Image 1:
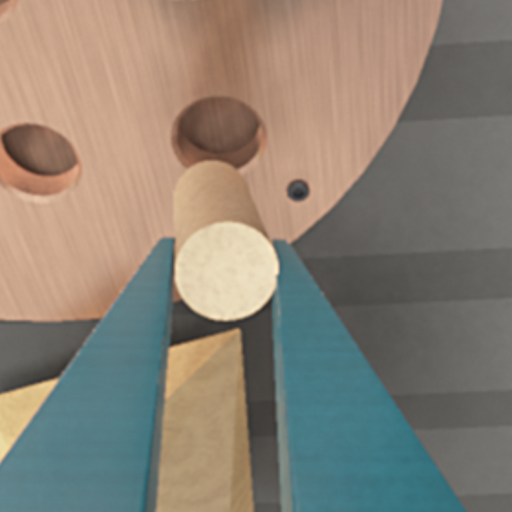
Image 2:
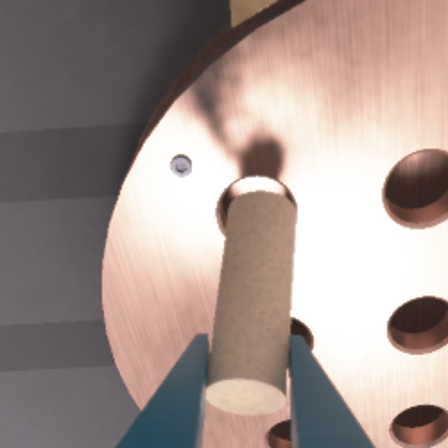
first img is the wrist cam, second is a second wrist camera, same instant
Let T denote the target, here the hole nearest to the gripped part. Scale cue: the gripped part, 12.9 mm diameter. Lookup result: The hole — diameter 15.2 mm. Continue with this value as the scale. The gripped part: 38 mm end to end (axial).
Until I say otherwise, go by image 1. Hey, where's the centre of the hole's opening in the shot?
(218, 139)
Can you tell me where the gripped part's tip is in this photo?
(211, 198)
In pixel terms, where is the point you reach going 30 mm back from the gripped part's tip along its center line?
(222, 252)
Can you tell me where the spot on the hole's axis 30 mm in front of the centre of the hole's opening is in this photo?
(215, 247)
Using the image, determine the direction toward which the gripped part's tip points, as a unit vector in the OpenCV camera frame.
[-0.08, -0.36, 0.93]
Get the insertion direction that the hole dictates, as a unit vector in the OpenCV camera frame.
[0.00, -0.67, 0.74]
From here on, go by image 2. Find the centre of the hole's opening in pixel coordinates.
(256, 214)
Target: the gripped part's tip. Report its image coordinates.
(262, 215)
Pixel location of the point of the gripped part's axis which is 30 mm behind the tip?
(249, 355)
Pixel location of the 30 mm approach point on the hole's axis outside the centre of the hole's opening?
(256, 297)
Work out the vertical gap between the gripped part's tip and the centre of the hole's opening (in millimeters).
10.4 mm
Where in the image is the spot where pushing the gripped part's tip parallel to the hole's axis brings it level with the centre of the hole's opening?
(262, 190)
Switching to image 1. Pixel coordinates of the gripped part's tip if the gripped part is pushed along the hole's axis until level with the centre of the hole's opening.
(213, 164)
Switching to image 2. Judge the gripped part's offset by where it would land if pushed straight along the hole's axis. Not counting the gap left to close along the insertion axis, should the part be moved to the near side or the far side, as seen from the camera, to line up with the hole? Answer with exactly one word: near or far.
far
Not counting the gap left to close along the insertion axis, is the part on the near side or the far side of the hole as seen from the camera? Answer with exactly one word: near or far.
near
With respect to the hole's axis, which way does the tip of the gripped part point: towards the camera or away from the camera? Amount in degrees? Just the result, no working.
towards, 21.5°
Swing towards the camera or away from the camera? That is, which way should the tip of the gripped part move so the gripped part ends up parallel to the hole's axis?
away
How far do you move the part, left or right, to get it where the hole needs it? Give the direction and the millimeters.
1.1 mm left
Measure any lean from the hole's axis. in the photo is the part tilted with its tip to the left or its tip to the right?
right
